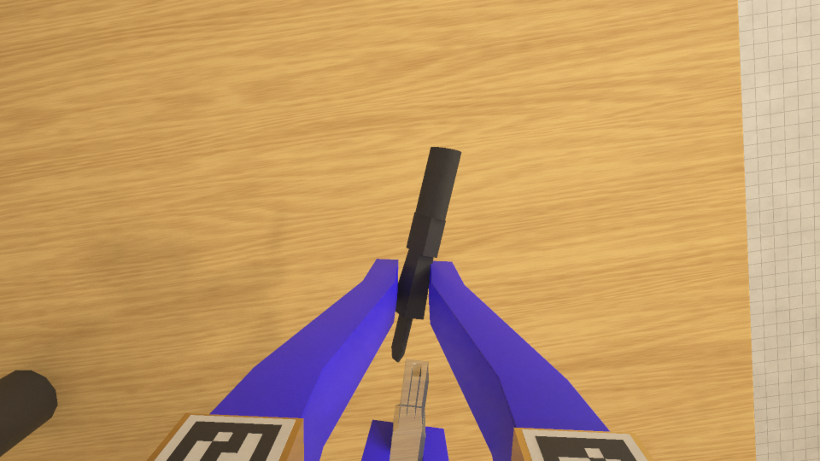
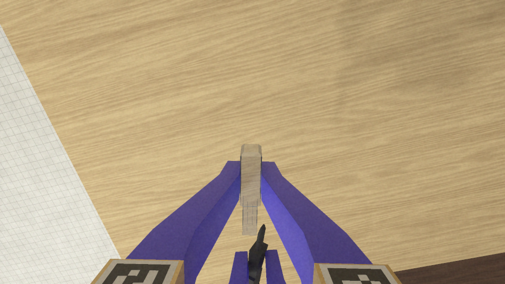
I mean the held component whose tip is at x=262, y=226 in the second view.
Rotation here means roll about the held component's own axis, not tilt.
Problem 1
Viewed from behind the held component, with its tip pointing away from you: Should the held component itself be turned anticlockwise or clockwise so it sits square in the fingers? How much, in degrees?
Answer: 28° clockwise

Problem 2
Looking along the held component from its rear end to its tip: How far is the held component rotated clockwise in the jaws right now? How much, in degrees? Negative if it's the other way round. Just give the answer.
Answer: -28
